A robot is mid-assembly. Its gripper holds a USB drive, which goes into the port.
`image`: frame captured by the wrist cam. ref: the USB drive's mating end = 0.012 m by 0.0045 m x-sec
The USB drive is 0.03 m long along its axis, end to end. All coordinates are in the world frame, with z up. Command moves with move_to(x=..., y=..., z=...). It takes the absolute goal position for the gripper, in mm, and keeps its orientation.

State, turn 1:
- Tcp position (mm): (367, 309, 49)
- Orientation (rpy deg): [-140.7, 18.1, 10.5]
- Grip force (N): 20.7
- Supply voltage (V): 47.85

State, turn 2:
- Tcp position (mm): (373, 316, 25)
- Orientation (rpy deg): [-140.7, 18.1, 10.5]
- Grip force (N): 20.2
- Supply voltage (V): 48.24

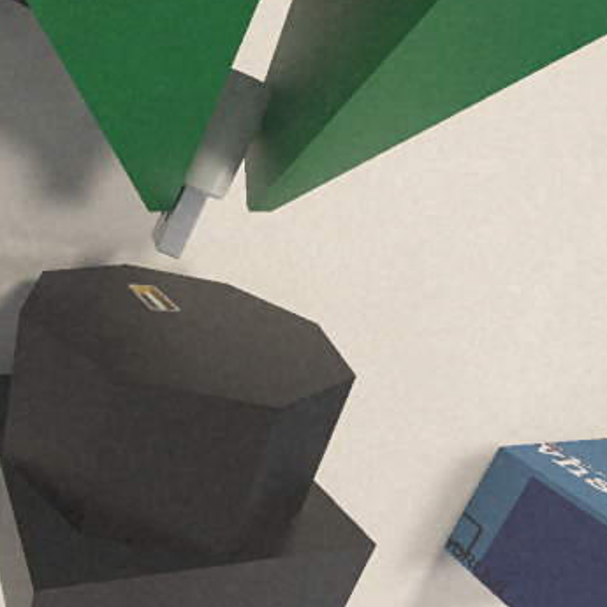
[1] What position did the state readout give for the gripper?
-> (373, 316, 25)
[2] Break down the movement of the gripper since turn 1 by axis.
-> (6, 7, -24)
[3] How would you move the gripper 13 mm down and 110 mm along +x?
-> move_to(x=483, y=316, z=12)
